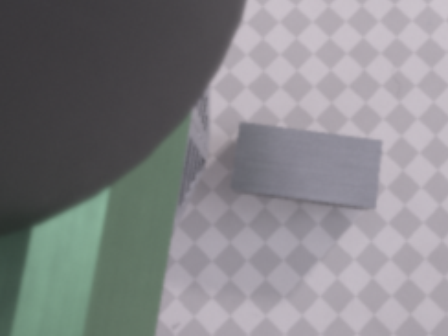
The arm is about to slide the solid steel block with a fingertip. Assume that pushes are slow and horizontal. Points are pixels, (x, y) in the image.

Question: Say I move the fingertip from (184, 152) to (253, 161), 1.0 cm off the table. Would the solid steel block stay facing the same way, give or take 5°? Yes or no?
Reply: Yes
